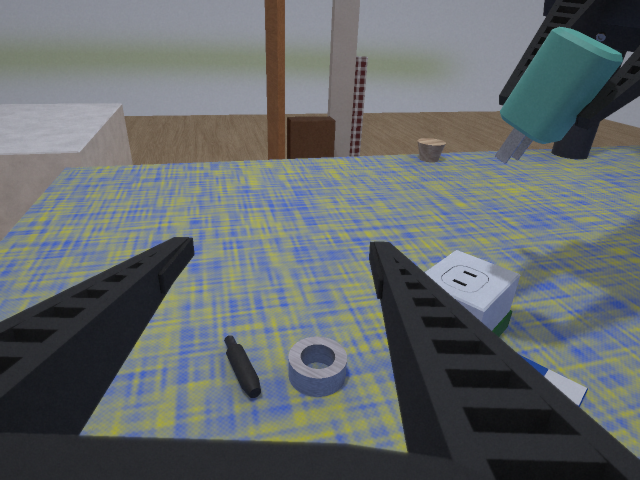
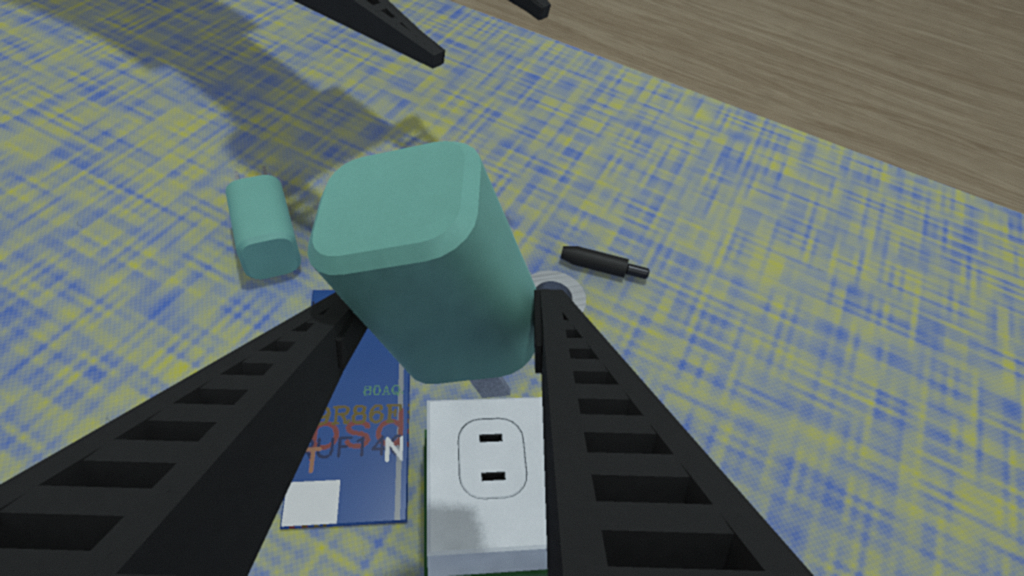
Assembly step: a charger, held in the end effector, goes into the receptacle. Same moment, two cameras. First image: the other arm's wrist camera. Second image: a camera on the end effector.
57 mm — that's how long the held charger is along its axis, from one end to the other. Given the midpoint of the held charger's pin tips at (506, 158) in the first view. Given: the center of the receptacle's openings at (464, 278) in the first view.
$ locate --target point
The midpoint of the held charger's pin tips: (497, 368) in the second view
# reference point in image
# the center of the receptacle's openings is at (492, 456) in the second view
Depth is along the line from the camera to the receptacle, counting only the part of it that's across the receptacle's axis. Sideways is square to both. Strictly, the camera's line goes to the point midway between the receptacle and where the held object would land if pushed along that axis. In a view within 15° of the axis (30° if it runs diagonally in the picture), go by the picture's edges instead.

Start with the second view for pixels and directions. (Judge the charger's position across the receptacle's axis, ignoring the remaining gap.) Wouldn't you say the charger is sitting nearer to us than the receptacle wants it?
Yes
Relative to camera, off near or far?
Near
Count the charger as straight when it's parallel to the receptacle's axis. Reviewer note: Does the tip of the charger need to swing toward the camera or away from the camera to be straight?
The tip needs to swing 5° toward the camera.
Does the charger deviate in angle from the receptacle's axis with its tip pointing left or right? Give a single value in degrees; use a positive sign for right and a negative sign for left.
21
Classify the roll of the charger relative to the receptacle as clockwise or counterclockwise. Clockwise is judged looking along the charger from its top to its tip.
Clockwise
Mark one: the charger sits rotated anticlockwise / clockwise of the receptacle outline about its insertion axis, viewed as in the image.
clockwise
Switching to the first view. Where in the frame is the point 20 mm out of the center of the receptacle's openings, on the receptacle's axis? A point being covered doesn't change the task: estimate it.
(472, 246)
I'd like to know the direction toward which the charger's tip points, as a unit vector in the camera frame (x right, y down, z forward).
[-0.30, 0.70, 0.64]
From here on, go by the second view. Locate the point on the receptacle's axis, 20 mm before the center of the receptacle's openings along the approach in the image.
(497, 430)
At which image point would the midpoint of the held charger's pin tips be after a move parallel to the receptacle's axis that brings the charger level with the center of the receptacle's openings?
(480, 478)
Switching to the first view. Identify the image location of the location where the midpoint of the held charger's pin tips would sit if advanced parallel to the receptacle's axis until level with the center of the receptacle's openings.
(477, 276)
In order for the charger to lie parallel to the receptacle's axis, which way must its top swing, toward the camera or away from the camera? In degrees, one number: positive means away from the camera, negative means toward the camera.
7
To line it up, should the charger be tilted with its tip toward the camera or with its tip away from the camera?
Tilt it 7° with its tip toward the camera.
